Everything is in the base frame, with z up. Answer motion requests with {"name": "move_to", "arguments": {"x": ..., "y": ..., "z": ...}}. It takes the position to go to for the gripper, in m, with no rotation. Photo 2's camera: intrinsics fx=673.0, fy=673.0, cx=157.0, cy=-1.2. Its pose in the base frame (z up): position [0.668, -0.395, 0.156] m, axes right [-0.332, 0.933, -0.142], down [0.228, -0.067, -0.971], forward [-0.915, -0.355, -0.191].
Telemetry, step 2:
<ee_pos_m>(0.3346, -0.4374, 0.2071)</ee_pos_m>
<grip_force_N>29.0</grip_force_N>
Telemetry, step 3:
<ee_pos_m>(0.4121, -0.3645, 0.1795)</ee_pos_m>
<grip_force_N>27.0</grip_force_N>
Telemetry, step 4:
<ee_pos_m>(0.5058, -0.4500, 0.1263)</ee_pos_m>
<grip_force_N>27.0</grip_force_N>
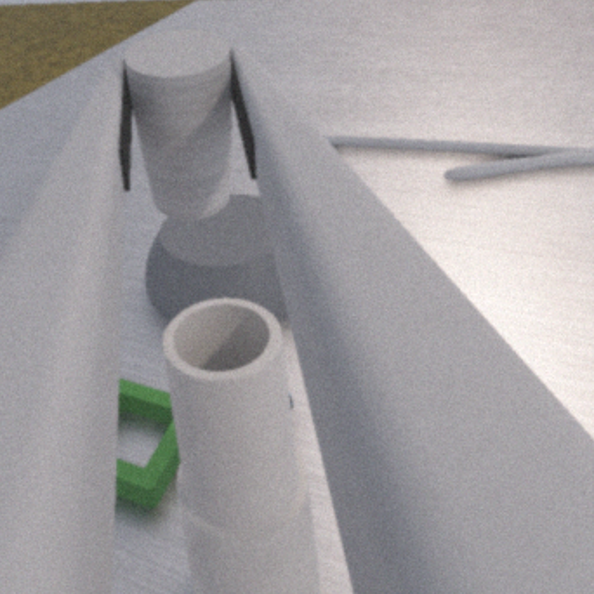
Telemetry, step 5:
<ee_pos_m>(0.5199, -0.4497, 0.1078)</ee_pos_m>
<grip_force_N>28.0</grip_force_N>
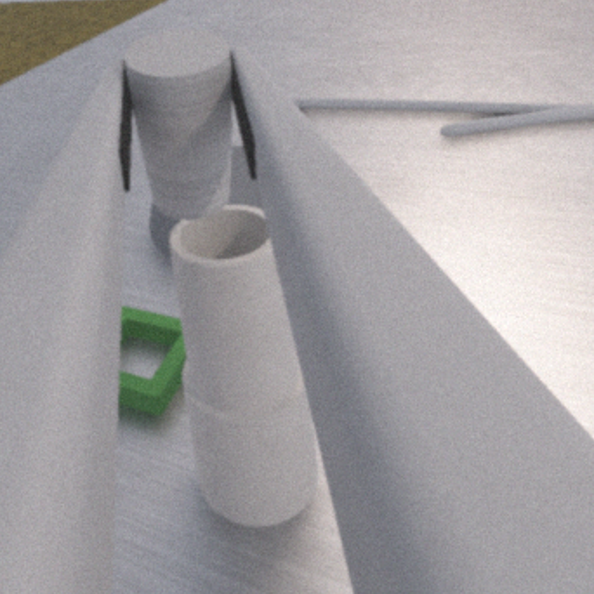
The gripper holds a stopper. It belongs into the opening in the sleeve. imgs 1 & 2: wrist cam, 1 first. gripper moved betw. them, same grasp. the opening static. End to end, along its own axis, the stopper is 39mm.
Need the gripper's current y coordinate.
-0.4497
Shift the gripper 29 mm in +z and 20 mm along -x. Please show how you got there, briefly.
Now at (0.5199, -0.4497, 0.1078)
Move by (-0.0200, 0.0000, 0.0290)
x: 0.5199 - 0.0200 = 0.4999
y: -0.4497 + 0.0000 = -0.4497
z: 0.1078 + 0.0290 = 0.1368
Answer: {"name": "move_to", "arguments": {"x": 0.4999, "y": -0.4497, "z": 0.1368}}
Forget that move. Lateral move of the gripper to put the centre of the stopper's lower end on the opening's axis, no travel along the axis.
{"name": "move_to", "arguments": {"x": 0.5159, "y": -0.4438, "z": 0.1078}}
